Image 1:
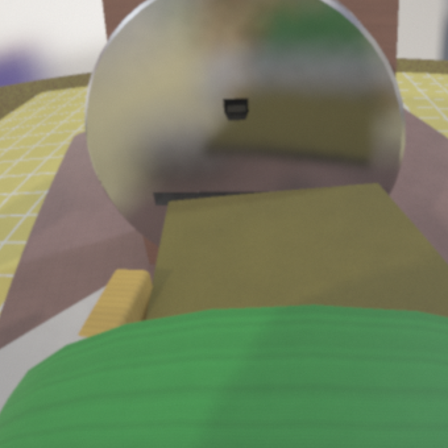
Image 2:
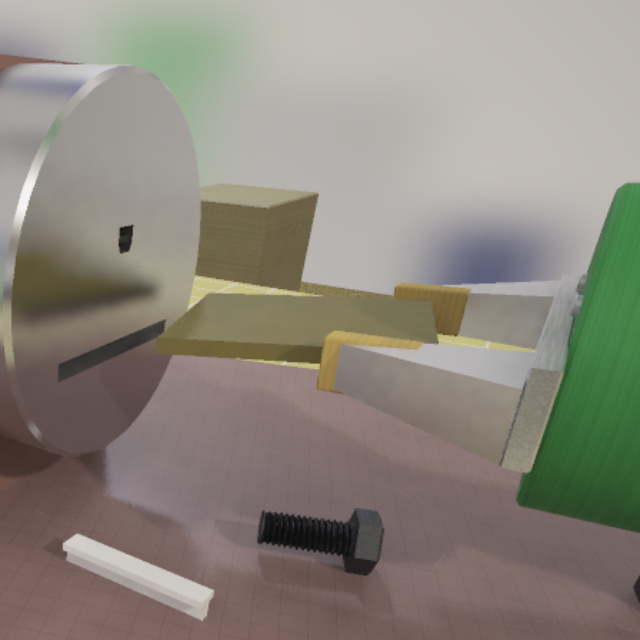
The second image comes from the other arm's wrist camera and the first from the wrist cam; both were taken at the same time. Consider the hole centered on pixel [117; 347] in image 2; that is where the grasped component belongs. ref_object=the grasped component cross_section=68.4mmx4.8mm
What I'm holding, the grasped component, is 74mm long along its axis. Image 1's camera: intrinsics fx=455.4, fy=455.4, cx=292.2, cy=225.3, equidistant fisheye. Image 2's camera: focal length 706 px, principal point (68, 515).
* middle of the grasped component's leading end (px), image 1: (275, 198)
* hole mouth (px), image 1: (243, 198)
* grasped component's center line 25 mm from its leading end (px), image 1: (287, 233)
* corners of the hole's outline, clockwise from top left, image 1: (152, 192), (338, 192), (337, 205), (155, 205)
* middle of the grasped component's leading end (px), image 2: (185, 319)
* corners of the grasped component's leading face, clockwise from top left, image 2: (156, 337), (208, 292), (207, 305), (156, 353)
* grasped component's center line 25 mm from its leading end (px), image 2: (262, 323)
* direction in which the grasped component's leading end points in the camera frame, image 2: [-0.92, -0.14, 0.36]
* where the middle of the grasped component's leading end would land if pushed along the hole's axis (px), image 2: (139, 310)
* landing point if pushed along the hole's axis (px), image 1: (279, 174)

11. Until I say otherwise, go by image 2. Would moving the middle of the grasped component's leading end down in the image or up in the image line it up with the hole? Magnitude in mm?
13 mm down

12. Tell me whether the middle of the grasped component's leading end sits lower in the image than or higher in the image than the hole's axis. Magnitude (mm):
13 mm higher

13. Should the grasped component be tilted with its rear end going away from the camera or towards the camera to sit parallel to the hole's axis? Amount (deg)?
10° towards

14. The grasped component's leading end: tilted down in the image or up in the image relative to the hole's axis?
down

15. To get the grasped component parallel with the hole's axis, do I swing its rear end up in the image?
no

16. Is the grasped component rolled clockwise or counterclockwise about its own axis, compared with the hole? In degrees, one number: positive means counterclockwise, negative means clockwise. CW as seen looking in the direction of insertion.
0

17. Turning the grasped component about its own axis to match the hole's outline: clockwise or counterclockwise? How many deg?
0°

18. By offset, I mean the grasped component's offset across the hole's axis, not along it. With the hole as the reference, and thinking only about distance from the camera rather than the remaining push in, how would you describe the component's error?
Further from the camera than the target

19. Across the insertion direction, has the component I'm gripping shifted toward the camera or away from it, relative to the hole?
It has shifted away from the camera.

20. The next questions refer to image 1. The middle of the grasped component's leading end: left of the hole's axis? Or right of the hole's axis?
right

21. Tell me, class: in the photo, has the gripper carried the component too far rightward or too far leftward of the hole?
It has carried it too far rightward.

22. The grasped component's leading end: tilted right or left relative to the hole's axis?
left

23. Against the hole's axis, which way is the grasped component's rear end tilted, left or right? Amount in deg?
10° right
